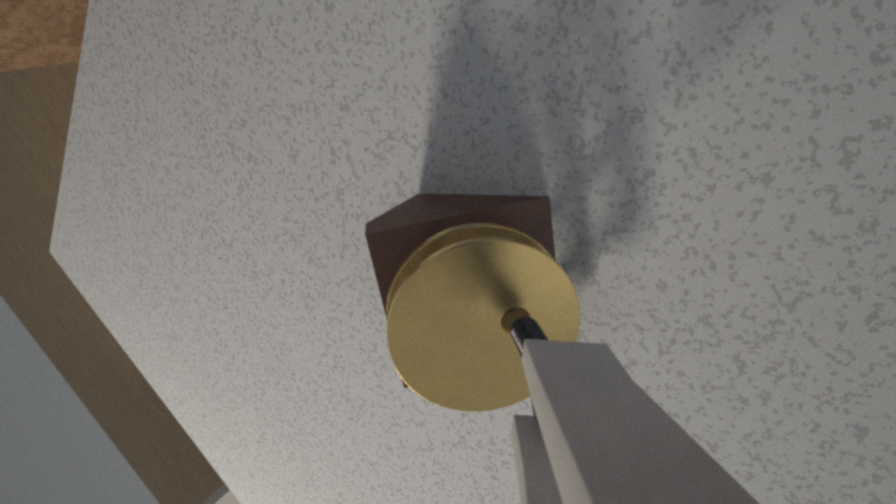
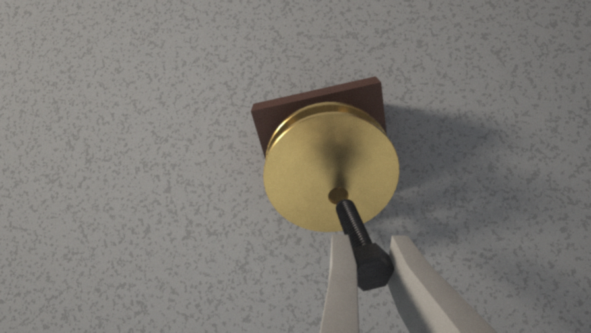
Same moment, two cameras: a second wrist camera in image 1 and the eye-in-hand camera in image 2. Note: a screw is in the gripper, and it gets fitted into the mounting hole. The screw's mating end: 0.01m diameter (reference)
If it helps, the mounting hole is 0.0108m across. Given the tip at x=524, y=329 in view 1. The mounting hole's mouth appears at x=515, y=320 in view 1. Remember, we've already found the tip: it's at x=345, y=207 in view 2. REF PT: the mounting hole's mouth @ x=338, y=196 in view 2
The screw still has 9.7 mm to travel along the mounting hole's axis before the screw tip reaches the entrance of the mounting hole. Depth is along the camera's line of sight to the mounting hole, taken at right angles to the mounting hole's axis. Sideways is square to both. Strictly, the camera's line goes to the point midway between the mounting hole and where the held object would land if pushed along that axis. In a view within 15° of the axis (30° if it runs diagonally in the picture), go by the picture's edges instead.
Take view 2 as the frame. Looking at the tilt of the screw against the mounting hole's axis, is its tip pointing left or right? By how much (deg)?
Left, 5°

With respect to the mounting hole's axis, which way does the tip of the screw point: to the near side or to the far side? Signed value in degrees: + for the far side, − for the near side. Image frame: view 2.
1

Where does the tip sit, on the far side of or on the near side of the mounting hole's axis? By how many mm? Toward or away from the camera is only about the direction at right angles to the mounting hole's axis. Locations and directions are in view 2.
Far side, 0.7 mm
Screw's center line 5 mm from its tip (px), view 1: x=528, y=336
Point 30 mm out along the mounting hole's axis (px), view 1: x=541, y=370
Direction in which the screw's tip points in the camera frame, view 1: [-0.10, -0.29, 0.95]
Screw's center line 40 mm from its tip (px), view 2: x=367, y=262
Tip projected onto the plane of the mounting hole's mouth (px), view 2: x=342, y=196
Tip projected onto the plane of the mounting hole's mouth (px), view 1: x=516, y=315
